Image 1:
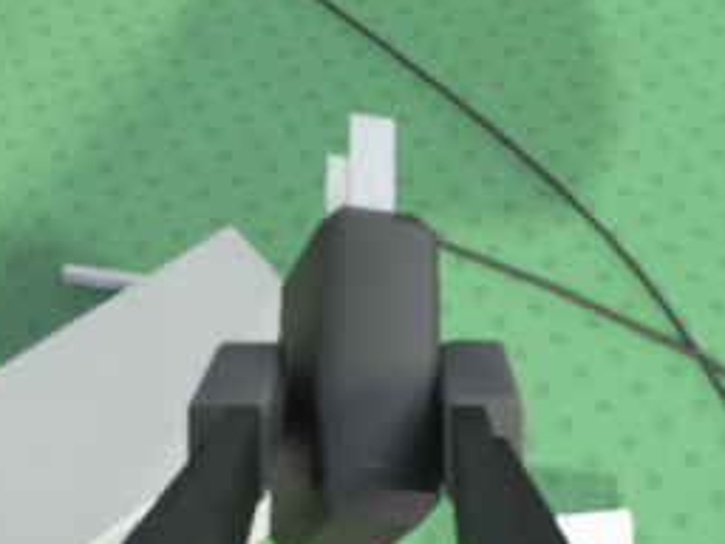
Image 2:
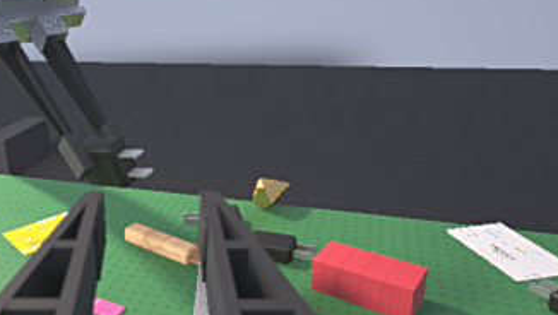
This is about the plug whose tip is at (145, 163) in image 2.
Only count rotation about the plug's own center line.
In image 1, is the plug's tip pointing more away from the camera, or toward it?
away
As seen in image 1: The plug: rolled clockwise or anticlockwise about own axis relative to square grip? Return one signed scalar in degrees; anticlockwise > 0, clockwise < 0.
-17
